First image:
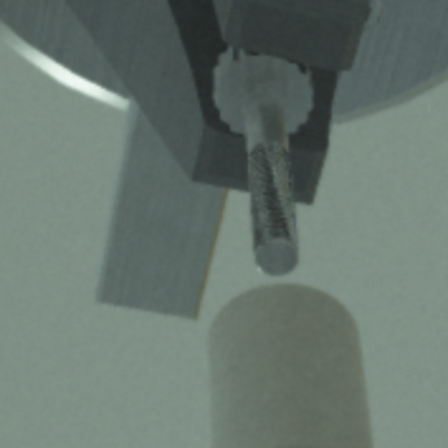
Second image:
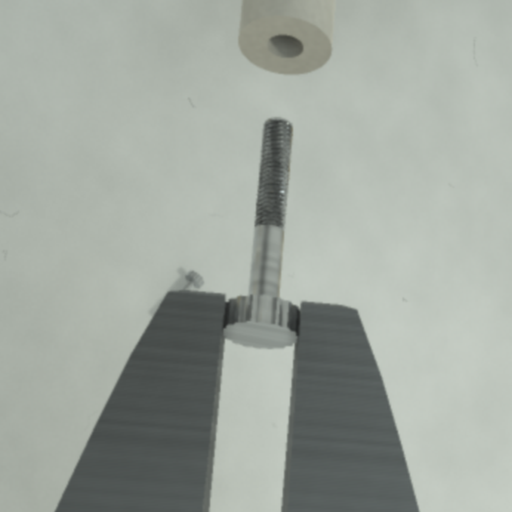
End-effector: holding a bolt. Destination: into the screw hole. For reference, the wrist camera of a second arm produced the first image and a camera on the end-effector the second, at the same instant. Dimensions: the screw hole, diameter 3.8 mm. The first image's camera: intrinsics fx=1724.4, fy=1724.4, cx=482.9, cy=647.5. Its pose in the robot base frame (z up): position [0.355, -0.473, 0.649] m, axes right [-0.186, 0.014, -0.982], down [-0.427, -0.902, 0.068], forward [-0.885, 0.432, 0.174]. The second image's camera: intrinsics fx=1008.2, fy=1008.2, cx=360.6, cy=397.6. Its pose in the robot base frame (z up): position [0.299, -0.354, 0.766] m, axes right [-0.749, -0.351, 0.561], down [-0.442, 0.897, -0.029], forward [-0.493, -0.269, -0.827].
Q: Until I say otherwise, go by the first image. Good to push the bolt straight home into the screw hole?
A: Yes. It's lined up and straight, so push it straight in.
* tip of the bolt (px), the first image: (276, 258)
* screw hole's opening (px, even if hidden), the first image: (283, 346)
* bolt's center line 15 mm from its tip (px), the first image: (266, 132)
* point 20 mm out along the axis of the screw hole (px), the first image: (269, 164)
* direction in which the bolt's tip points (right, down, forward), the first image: [0.13, 0.74, -0.66]
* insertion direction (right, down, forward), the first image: [0.13, 0.74, -0.66]
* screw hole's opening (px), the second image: (285, 46)
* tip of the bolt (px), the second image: (278, 125)
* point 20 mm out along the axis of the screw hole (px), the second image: (269, 225)
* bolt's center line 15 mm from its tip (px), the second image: (266, 264)
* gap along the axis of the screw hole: 9 mm
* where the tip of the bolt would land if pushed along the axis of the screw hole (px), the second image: (285, 46)
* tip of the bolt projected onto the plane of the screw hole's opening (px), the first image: (283, 346)
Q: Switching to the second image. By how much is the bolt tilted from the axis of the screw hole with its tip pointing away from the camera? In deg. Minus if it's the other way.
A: 0.0
